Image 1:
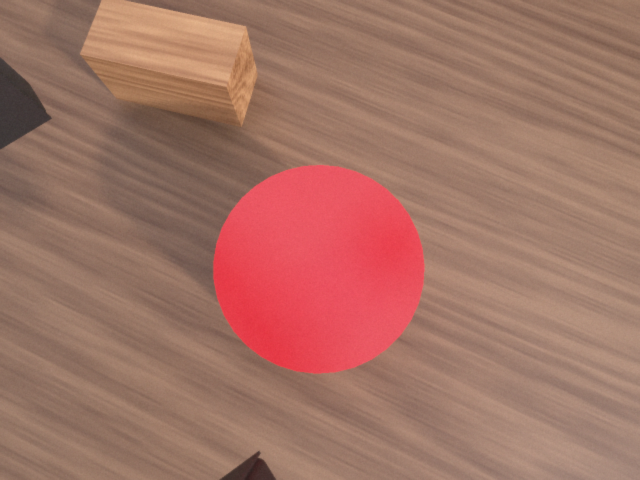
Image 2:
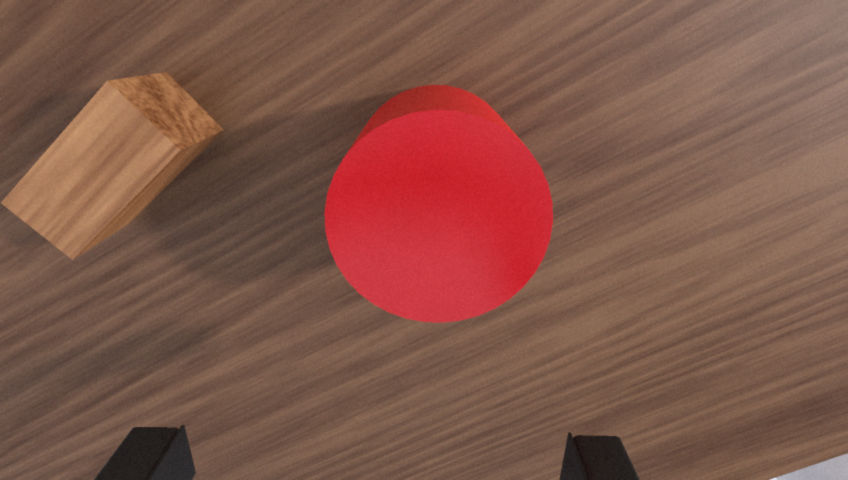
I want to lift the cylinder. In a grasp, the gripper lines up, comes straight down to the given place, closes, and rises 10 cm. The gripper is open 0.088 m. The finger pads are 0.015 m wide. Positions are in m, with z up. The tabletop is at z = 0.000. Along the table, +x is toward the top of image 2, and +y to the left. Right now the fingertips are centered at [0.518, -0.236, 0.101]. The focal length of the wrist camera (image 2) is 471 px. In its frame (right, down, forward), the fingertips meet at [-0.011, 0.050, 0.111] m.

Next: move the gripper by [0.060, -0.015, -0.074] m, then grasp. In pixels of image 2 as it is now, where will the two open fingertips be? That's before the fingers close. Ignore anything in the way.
[304, 131] and [572, 137]

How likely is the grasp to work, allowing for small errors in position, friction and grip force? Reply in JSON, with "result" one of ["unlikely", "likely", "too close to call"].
{"result": "too close to call"}
